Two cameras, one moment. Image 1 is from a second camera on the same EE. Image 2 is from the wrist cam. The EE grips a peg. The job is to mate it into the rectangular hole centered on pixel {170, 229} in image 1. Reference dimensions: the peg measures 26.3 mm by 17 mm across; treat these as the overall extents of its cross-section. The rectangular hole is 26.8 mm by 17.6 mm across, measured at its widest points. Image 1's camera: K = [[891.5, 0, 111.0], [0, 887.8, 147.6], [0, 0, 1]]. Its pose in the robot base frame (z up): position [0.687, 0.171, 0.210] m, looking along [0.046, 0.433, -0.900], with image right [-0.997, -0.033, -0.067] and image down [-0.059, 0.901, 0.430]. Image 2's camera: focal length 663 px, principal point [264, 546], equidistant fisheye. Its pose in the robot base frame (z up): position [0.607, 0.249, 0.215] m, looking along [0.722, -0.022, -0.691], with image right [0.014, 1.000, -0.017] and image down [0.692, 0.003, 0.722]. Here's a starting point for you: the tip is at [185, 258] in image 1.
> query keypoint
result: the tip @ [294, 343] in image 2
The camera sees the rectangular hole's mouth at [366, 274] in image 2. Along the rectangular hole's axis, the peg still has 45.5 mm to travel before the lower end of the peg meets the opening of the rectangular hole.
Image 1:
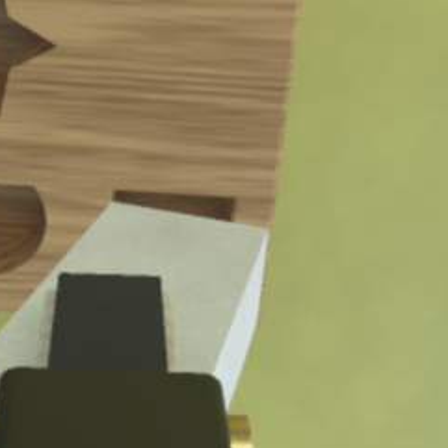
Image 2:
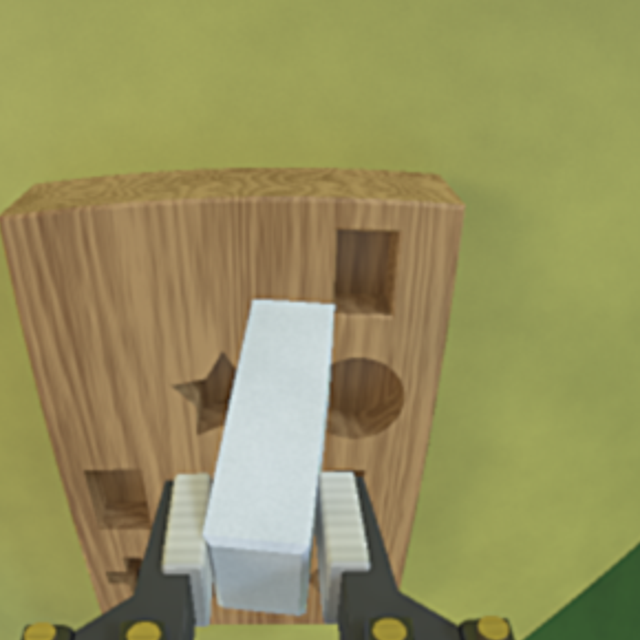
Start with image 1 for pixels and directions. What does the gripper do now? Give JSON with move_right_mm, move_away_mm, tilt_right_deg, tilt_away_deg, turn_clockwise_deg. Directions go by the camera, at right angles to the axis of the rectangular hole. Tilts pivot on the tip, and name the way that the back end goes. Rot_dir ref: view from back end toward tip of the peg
{"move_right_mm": -3.0, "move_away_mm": 21.4, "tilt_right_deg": 14, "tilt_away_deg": 8, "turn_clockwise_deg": 0}
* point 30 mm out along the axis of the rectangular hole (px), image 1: [169, 308]
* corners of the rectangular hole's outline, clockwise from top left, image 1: [112, 191], [233, 199], [226, 266], [109, 258]
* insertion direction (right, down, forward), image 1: [0.07, -0.43, 0.90]
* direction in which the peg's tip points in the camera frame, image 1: [0.30, -0.30, 0.91]
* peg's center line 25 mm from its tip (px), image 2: [281, 426]
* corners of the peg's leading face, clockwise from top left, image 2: [260, 300], [328, 305], [324, 382], [263, 377]
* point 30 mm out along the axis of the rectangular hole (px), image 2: [379, 320]
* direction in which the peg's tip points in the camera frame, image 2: [0.13, -0.86, 0.49]
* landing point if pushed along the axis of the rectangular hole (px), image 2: [290, 267]
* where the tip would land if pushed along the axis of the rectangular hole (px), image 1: [184, 144]
